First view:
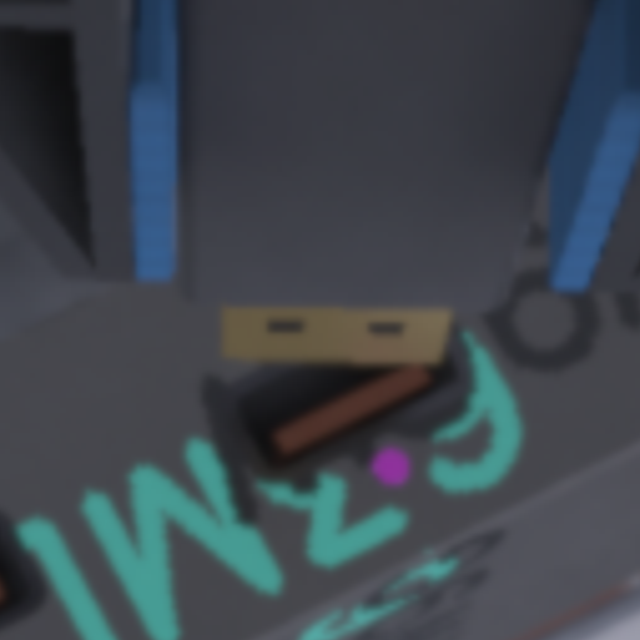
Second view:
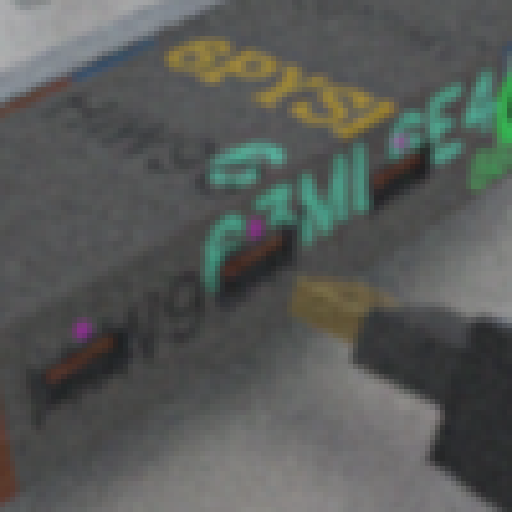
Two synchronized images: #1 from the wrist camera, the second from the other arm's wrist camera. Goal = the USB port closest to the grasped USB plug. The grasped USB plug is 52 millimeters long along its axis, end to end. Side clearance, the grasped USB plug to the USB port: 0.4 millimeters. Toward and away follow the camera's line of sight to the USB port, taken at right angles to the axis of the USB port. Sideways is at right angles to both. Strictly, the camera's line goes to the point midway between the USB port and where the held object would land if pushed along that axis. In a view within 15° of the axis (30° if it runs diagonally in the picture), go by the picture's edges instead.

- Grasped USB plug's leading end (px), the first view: x=331, y=323
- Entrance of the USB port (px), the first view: x=346, y=389
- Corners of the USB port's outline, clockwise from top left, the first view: x=228, y=400, x=420, y=303, x=463, y=378, x=271, y=476
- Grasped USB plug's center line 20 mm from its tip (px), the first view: x=351, y=180
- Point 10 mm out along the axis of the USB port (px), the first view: x=356, y=330
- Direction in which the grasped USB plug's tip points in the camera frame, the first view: [0.02, 0.23, 0.97]
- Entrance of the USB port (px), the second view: x=256, y=264
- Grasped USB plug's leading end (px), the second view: x=321, y=296
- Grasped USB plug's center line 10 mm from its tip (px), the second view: x=383, y=326
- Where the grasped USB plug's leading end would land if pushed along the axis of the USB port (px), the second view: x=263, y=267
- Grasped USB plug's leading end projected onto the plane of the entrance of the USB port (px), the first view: x=322, y=383
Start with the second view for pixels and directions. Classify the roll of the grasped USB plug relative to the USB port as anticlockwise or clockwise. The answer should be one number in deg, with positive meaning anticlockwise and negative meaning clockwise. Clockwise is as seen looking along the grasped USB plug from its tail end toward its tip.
-29
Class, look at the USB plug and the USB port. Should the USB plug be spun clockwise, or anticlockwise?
anticlockwise
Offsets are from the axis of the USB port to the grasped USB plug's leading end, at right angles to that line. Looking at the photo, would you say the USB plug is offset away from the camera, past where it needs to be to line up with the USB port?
Yes
